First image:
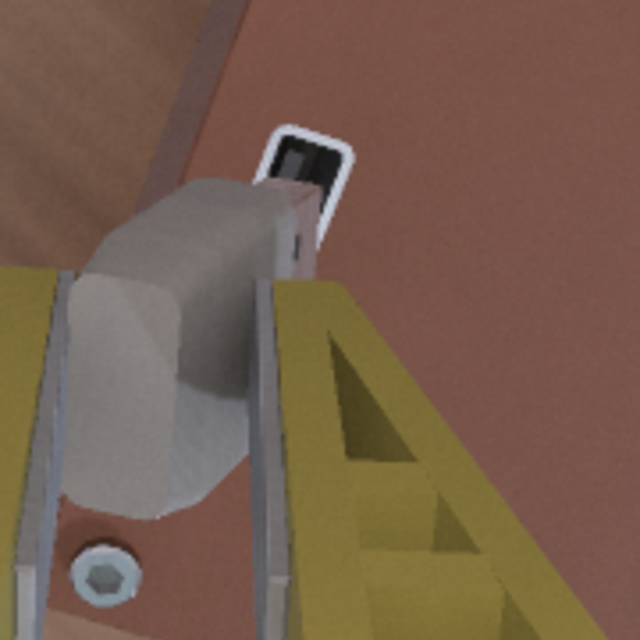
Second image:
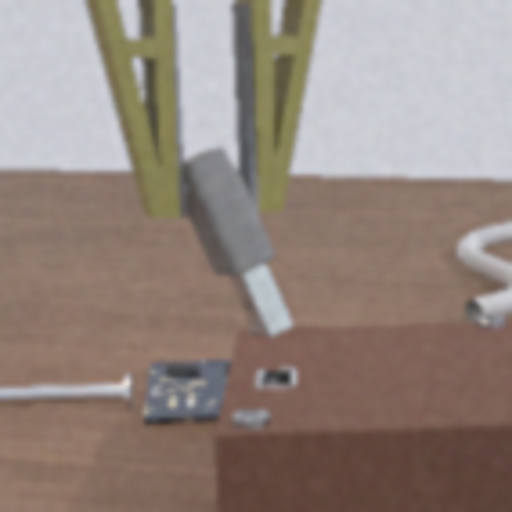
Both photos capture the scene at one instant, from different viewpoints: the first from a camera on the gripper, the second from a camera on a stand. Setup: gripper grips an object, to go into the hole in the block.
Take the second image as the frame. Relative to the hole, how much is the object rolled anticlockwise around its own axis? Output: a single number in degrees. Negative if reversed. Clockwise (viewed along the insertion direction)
17

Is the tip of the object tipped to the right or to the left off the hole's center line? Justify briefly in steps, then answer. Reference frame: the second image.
Tip at [273, 330]
30 mm back along its center line: [202, 170]
If it were straight, that would be at [267, 156]
The difference has a component of 65.6 px to the left
At about 5.91 px/mm, that's 65.6 / 5.91 = 11.1 mm
Its rear end leans asin(11.1 / 30) = 22° that way, so its tip points to the right
Answer: right

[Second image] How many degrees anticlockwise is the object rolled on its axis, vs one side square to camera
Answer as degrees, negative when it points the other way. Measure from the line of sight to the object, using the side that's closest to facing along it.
11
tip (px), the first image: [287, 258]
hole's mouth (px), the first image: [286, 214]
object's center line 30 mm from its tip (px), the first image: [134, 384]
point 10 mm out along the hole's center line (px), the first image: [291, 267]
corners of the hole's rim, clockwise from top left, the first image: [283, 131], [346, 152], [289, 294], [227, 274]
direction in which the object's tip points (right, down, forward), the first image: [0.34, -0.20, 0.92]
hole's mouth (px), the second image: [276, 378]
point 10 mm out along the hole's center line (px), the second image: [274, 321]
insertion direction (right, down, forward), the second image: [0.01, 0.98, 0.20]
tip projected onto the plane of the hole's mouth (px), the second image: [275, 378]
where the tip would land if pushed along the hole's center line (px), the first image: [284, 213]
